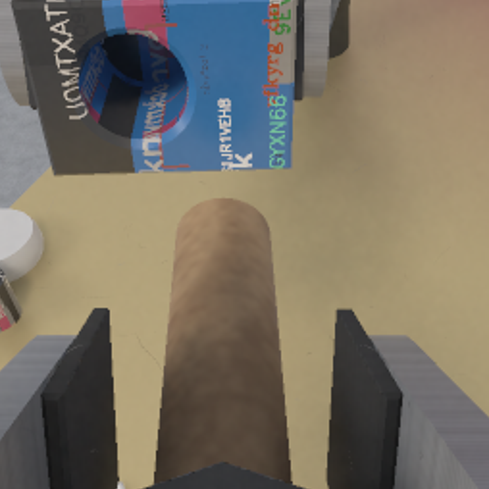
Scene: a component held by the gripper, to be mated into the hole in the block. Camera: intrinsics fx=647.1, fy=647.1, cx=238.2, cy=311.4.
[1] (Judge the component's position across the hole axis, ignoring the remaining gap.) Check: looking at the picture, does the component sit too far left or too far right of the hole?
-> Too far right

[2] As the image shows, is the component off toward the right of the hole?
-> Yes

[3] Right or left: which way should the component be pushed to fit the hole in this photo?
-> It should be pushed to the left.

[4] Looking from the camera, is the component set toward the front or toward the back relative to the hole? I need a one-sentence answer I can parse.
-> It is set toward the back.

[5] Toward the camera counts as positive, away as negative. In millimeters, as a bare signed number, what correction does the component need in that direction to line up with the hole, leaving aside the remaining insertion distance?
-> 11

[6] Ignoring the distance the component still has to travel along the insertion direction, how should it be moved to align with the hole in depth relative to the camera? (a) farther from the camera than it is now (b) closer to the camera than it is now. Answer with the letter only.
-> b
